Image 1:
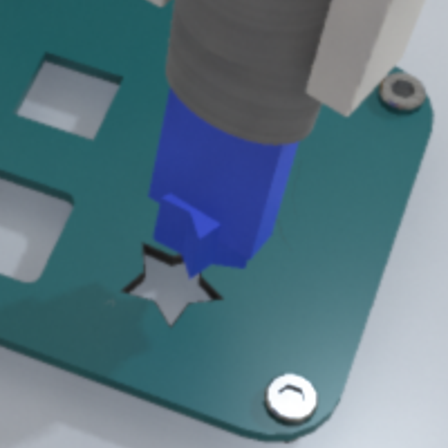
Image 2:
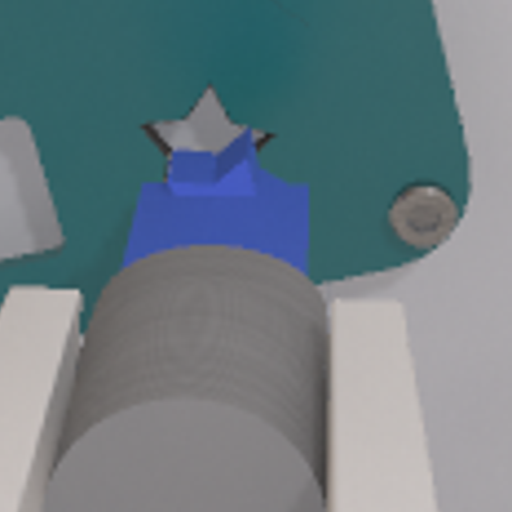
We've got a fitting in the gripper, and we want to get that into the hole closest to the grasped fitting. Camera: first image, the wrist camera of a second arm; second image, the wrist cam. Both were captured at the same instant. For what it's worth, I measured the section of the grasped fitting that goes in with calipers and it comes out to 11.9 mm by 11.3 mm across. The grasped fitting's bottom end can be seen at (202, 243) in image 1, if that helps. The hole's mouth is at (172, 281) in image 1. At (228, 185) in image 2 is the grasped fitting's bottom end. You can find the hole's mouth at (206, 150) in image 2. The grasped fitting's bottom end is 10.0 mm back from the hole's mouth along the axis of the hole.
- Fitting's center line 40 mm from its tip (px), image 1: (257, 20)
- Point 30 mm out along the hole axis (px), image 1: (191, 143)
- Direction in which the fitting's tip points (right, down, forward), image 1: [-0.04, 0.67, 0.75]
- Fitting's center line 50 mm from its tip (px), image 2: (193, 454)
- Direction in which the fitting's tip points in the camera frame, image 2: [-0.01, -0.20, 0.98]
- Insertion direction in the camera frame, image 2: [0.01, -0.28, 0.96]
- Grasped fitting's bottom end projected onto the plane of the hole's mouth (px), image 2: (235, 139)
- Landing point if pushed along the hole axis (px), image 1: (195, 286)
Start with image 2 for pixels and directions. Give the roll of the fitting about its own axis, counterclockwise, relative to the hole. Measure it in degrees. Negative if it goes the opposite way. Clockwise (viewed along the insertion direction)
-14.7
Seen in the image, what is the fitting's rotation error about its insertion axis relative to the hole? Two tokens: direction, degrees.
clockwise 14.7
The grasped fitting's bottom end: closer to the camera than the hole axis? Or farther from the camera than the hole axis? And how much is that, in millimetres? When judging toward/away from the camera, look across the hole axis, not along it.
Closer, 1.6 mm
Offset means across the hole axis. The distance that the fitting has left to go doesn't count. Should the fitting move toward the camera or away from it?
away
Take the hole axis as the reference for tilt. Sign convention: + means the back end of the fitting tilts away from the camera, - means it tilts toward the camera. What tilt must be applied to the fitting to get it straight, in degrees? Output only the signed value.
+5.1
